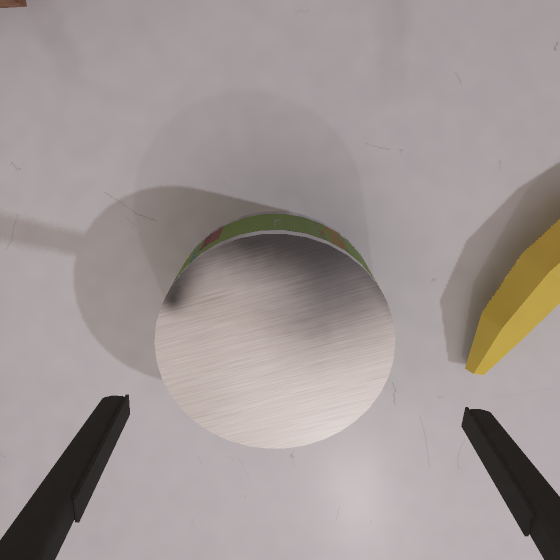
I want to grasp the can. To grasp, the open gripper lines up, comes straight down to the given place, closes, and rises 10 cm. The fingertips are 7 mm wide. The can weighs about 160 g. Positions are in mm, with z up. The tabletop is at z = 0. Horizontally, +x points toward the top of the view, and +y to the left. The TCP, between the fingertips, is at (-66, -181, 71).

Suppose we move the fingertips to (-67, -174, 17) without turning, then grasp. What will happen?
It's held firmly, and lifts cleanly.
